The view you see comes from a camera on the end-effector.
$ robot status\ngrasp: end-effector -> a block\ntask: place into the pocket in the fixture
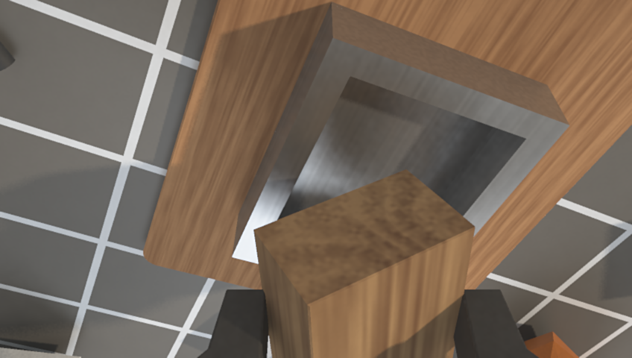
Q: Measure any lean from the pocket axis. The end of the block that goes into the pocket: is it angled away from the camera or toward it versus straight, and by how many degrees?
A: Away from the camera, 2°

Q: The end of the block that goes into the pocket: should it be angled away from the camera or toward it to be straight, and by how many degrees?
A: Toward the camera, 2°

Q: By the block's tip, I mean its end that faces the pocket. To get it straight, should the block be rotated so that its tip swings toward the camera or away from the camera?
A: Toward the camera

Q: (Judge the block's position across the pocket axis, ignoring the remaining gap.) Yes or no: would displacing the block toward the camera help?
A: Yes

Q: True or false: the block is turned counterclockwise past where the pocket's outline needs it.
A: True

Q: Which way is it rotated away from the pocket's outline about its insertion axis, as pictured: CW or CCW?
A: CCW

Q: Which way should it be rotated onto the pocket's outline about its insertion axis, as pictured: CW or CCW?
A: CW

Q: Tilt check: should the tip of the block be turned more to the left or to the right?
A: right

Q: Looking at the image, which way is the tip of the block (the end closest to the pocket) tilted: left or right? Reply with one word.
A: left

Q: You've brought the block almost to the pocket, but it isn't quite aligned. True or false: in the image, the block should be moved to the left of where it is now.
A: False

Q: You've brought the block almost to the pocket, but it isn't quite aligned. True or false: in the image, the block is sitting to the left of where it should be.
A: True
